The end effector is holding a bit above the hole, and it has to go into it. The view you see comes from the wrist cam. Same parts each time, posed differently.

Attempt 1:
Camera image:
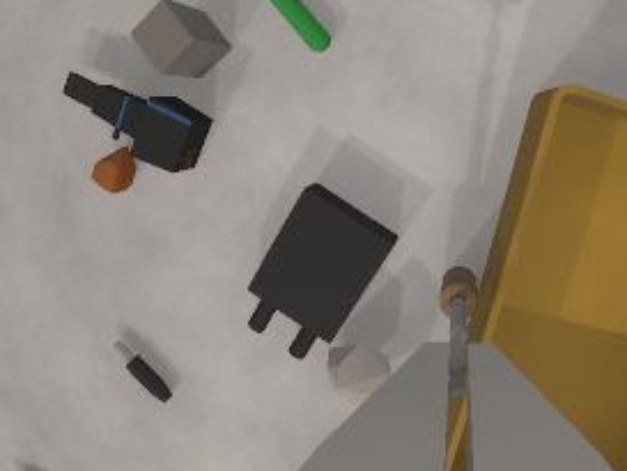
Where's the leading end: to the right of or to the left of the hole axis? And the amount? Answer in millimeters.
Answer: 0 mm

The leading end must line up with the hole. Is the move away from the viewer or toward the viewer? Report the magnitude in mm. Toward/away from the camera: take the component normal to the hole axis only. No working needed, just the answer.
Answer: 0 mm

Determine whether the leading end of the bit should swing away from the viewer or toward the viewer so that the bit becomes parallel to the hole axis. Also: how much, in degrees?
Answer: 0 deg
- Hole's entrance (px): (458, 302)
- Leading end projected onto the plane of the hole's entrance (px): (458, 302)

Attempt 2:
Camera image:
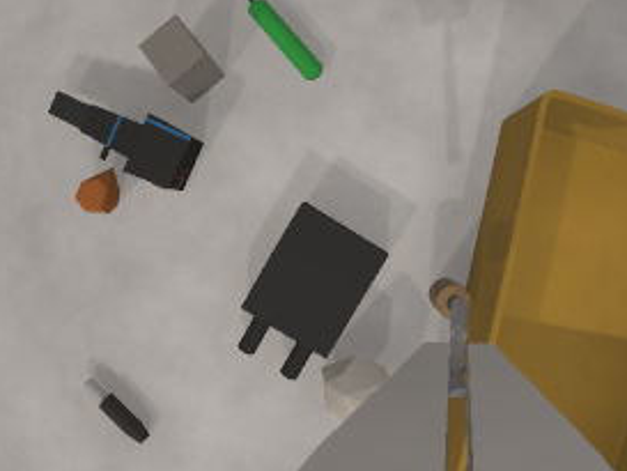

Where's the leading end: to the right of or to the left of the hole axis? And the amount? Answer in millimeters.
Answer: 1 mm left

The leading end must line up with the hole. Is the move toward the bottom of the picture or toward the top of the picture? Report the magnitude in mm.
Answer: 2 mm down

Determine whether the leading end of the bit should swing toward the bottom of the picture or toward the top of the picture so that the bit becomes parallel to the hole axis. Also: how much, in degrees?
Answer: 11 deg down
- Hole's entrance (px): (455, 302)
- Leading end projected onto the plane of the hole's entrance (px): (451, 298)

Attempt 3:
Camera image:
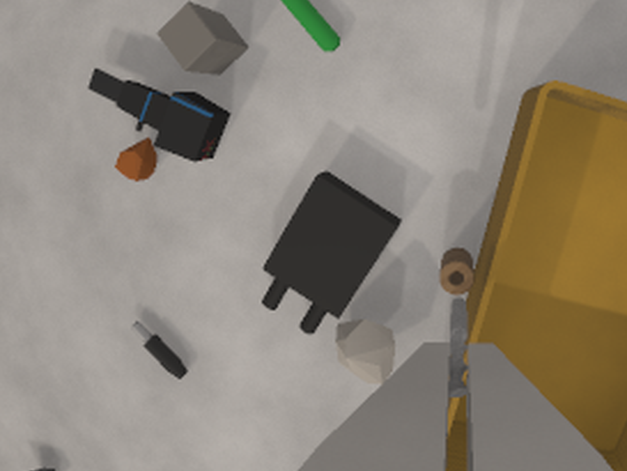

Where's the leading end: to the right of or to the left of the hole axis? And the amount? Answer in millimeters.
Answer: 1 mm right

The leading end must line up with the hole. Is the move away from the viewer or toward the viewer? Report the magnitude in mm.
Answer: 2 mm toward

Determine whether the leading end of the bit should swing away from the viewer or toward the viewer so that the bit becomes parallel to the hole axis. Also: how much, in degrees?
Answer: 0 deg
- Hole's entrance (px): (456, 278)
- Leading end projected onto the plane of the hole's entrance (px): (458, 283)

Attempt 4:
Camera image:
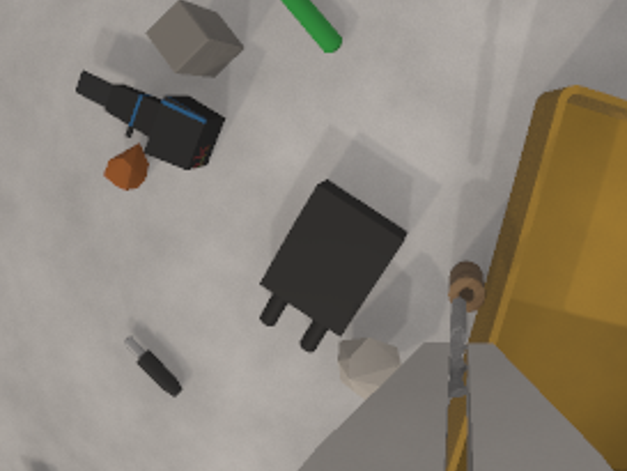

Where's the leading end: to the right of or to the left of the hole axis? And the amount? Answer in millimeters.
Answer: 3 mm left

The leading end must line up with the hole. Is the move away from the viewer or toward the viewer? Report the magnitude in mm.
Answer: 0 mm

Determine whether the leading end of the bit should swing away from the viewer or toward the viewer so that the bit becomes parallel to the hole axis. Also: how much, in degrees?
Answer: 0 deg
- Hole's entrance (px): (467, 295)
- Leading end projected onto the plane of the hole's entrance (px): (458, 295)

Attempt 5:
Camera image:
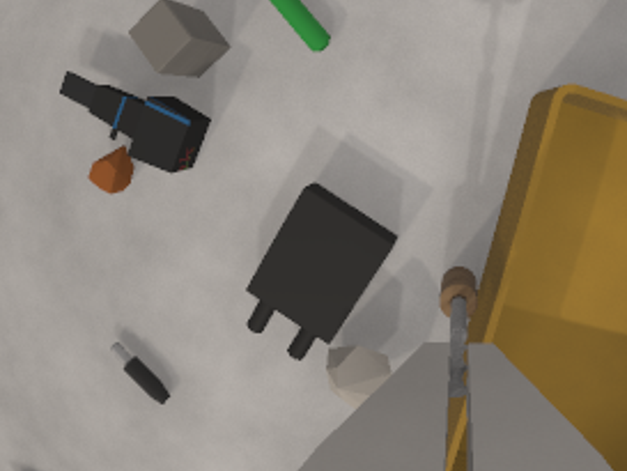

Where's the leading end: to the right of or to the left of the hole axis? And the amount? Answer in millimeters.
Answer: 0 mm

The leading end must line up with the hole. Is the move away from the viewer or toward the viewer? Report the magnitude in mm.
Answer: 0 mm

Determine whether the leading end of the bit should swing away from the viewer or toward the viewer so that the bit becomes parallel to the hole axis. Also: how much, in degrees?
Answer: 0 deg
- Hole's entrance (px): (458, 302)
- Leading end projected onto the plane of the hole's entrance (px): (458, 302)

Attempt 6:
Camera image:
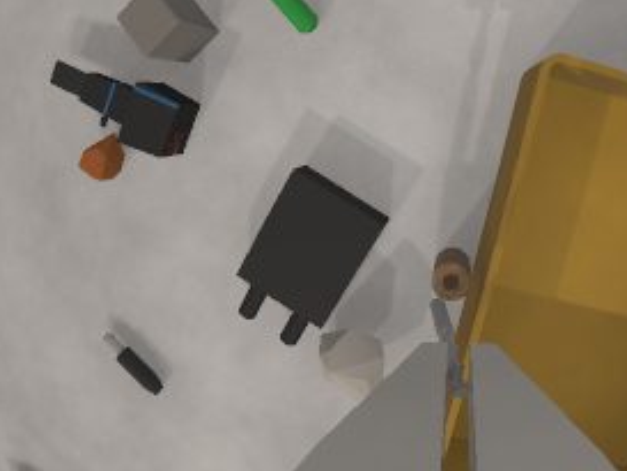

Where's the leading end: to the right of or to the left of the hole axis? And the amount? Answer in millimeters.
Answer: 4 mm left

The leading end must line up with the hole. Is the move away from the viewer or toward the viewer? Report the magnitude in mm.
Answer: 8 mm toward

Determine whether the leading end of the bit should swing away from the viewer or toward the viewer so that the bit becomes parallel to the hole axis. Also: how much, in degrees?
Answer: 1 deg toward
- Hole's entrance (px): (451, 282)
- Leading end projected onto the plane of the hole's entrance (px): (437, 304)

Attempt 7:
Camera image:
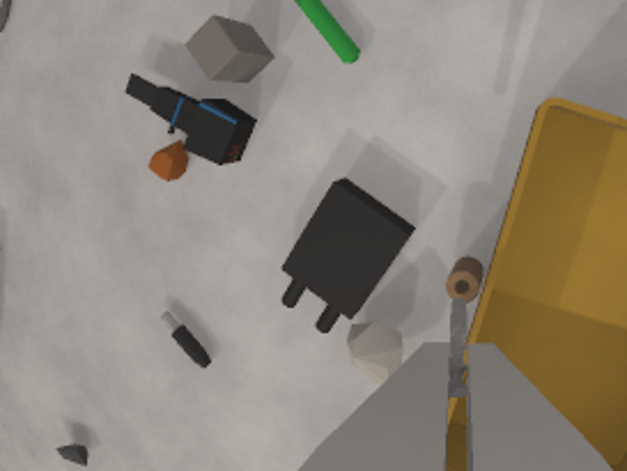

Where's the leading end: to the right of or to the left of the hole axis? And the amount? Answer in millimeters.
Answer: 1 mm right

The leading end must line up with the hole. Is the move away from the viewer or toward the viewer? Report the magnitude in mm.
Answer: 3 mm away
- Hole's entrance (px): (462, 287)
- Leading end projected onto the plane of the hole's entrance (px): (467, 281)

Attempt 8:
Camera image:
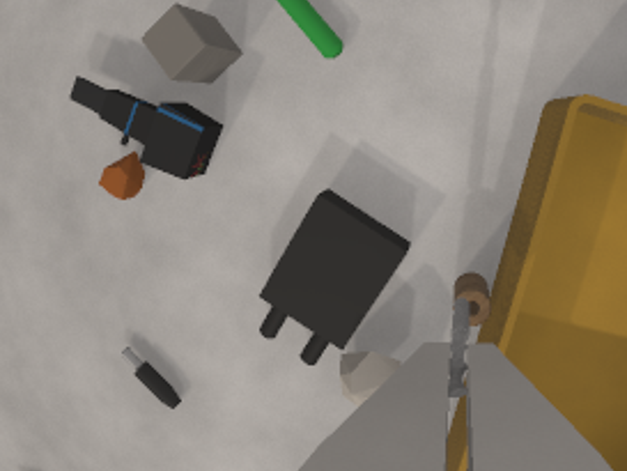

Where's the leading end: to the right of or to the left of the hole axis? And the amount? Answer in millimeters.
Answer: 4 mm left

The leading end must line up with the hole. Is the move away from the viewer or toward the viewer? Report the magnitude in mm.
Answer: 3 mm away

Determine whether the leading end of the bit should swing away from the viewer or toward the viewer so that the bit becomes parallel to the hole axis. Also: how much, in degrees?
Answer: 0 deg
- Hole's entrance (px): (472, 309)
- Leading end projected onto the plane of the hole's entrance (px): (461, 301)
